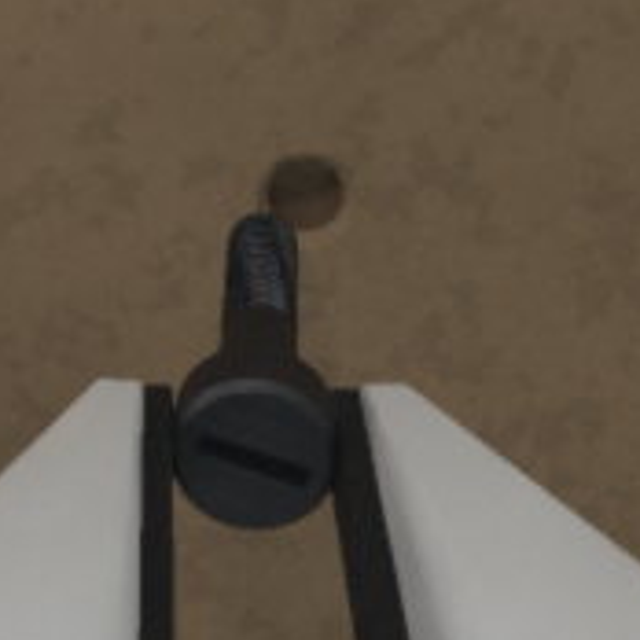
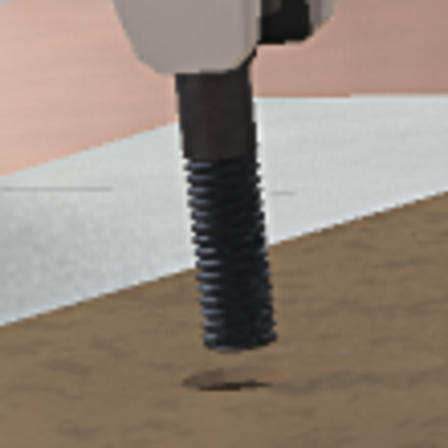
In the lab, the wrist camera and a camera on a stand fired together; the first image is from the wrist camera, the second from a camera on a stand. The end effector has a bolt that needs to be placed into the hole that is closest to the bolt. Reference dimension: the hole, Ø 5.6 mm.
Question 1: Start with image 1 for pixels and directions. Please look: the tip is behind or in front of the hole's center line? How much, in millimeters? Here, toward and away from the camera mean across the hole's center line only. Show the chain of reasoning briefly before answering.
Image 1: tip at (263, 243), hole at (306, 200)
Image 2: tip at (240, 342), hole at (235, 378)
Let g be the gap along the axis, d the offset away from image 1's camera, and s the offset to the right in image 1
s ≈ -3.4 mm
In image 1 it looks 2.4 mm out along the axis: 0.44 g + 0.9 d + 0.03 s = 2.4
In image 2 it looks 2.4 mm out along the axis: 0.98 g - 0.04 d + 0.21 s = 2.4
Solving: g = 3.2 mm, d = 1.2 mm
Final answer: 1.2 mm behind
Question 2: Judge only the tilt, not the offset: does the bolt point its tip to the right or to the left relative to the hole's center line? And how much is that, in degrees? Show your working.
Tip at (263, 243)
20 mm back along its center line: (256, 404)
If it were straight, that would be at (280, 404)
The difference has a component of 24.7 px to the left
At about 17.04 px/mm, that's 24.7 / 17.04 = 1.4 mm
Its rear end leans asin(1.4 / 20) = 4° that way, so its tip points to the right
Final answer: 4° right
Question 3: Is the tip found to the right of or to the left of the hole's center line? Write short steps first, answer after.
Tip at (263, 243), hole at (306, 200)
Gap along the axis ≈ 3.2 mm
Pushed straight in, it lands at (260, 222)
Its miss has a component of 48.6 px to the left
Scale that way ≈ 14.11 px/mm
Offset = 48.6 / 14.11 = 3.4 mm
Final answer: Left
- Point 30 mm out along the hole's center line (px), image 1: (348, 446)
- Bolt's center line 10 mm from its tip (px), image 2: (224, 192)
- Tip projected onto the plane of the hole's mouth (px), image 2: (244, 389)
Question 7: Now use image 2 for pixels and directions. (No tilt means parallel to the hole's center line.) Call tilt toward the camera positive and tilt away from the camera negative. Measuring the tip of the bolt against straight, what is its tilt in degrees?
-4°
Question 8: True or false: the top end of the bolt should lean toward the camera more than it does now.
False
